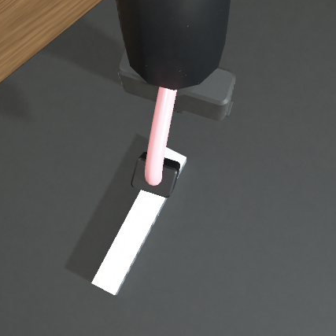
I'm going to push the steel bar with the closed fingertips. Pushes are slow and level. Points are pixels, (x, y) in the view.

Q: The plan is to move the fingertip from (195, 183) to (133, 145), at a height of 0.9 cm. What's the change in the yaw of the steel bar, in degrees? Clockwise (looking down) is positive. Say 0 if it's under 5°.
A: -34
